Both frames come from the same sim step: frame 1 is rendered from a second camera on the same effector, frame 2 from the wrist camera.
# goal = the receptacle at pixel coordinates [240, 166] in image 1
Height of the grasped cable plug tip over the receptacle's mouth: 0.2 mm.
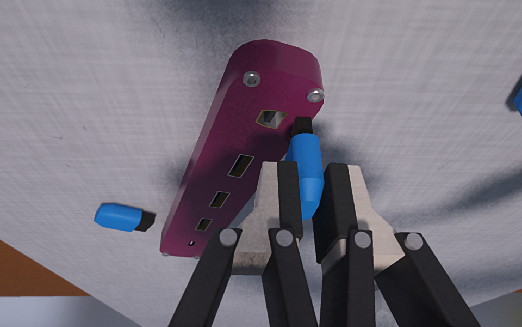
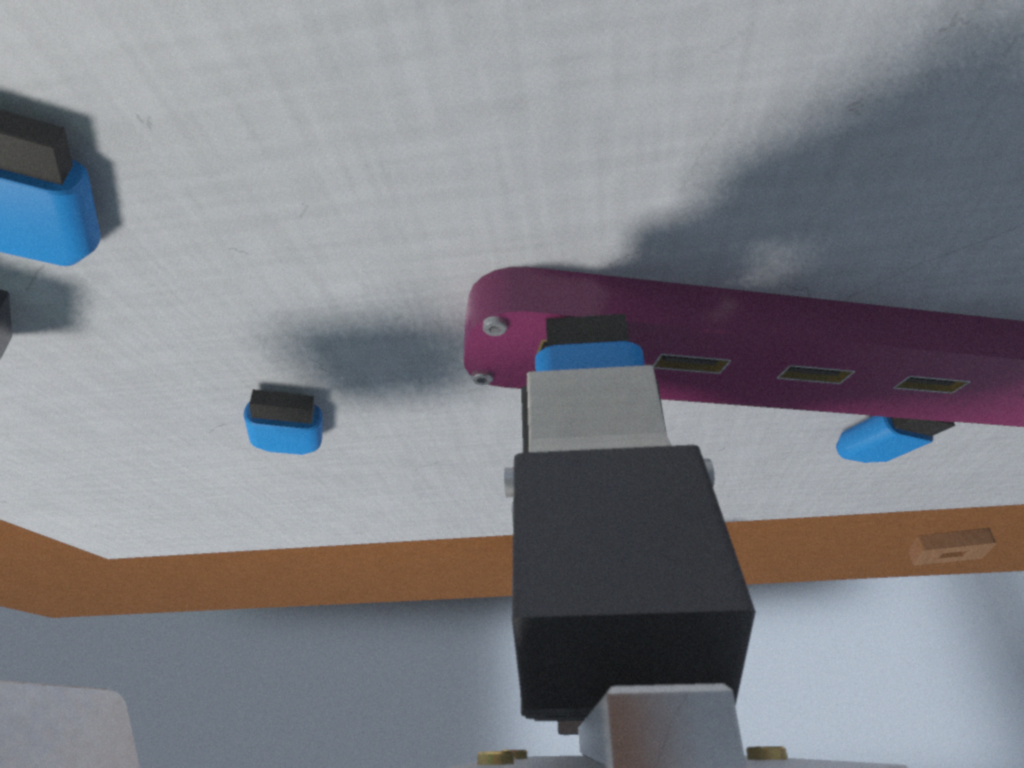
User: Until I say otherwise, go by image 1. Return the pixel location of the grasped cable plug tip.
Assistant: (298, 131)
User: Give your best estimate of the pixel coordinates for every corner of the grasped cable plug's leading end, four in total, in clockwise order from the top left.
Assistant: (296, 115), (311, 116), (300, 144), (287, 144)
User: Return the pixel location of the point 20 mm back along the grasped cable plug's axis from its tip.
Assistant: (302, 177)
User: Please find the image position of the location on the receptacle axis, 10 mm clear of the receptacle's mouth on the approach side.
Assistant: (240, 186)
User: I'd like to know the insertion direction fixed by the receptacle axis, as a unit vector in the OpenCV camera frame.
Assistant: [-0.02, -0.86, 0.52]
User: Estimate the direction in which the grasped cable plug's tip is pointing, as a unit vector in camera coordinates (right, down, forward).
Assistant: [-0.02, -0.86, 0.52]
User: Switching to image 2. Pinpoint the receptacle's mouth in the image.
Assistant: (691, 363)
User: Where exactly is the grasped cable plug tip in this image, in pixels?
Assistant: (585, 322)
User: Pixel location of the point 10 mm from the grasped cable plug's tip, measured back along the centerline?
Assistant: (588, 359)
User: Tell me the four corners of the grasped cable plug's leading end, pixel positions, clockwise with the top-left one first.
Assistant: (545, 317), (625, 313), (623, 327), (546, 332)
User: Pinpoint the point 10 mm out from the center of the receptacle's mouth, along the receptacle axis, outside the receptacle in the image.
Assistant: (698, 397)
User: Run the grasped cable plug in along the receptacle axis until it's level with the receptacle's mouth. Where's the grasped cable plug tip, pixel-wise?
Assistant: (584, 322)
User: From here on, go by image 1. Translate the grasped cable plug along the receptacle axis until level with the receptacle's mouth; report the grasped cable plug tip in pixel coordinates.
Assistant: (298, 130)
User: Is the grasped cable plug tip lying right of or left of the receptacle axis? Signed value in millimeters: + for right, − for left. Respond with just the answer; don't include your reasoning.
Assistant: 24.1
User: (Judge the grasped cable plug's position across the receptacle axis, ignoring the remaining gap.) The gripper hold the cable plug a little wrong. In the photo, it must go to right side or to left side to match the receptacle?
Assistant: Left side
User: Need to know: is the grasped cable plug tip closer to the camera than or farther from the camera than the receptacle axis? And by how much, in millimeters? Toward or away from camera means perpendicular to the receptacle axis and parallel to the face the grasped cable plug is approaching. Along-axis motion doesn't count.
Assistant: 24.3 mm closer
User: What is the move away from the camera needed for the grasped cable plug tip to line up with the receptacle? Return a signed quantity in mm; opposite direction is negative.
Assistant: 24.3
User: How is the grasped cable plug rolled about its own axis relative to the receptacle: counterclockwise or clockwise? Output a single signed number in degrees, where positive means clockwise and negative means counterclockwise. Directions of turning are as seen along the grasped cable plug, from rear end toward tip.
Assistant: -14.4
